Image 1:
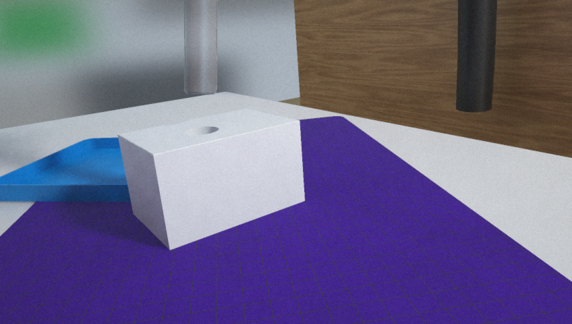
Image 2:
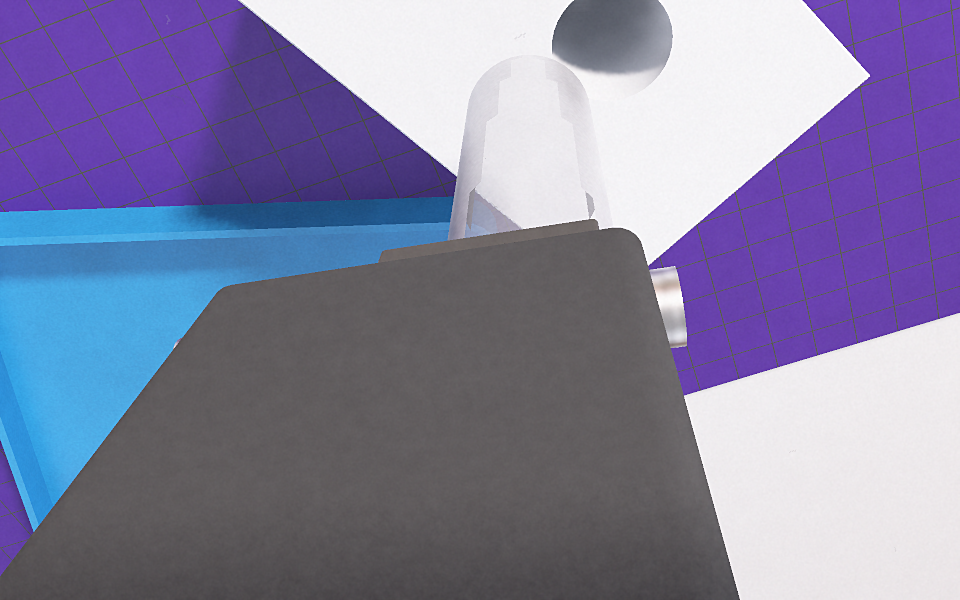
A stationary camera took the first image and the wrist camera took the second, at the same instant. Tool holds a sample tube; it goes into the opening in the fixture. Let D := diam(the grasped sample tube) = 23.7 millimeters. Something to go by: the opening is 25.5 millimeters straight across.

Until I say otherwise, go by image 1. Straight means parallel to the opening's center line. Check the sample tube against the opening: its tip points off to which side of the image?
Left

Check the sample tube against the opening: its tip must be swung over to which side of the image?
Right
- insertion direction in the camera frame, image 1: [0.07, 0.95, 0.31]

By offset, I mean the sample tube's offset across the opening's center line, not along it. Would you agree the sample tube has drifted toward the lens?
No

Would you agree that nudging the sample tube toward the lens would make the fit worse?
No
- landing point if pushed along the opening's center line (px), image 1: (204, 124)
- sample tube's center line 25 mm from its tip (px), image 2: (529, 159)

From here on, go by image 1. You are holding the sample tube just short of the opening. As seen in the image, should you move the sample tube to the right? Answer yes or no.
No

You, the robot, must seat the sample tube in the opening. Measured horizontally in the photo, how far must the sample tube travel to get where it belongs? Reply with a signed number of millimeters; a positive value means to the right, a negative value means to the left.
-3.3 mm
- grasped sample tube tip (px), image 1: (200, 93)
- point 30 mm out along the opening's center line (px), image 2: (637, 101)
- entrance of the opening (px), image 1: (201, 130)
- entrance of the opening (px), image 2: (612, 44)
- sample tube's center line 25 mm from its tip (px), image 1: (200, 59)
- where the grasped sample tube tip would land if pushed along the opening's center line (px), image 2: (518, 67)
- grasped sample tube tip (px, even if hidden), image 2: (528, 114)
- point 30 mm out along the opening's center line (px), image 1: (195, 89)

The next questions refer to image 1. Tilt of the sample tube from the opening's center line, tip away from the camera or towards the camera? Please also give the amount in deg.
1.9 degrees towards

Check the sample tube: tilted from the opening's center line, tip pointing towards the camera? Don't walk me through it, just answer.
yes

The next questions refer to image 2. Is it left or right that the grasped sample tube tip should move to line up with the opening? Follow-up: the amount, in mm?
20.1 mm right

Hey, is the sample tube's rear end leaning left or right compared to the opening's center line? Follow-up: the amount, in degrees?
2.4 degrees left

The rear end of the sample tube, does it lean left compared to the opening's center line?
yes
